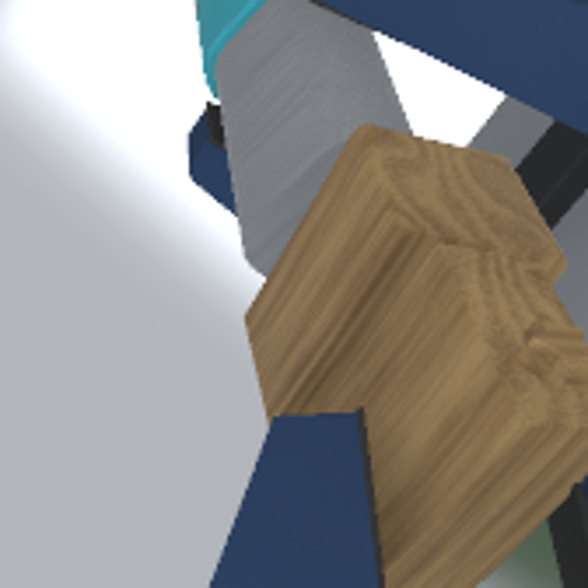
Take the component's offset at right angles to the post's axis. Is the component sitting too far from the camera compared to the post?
No

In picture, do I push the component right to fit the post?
No

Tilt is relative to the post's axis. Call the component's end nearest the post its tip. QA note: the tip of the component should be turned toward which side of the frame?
Right

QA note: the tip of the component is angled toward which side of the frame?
Left

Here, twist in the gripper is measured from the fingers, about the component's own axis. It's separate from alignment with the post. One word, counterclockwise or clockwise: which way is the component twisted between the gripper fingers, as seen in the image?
clockwise

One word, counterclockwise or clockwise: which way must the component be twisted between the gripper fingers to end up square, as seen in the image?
counterclockwise

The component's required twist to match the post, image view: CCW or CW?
CW

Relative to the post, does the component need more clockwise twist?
Yes.
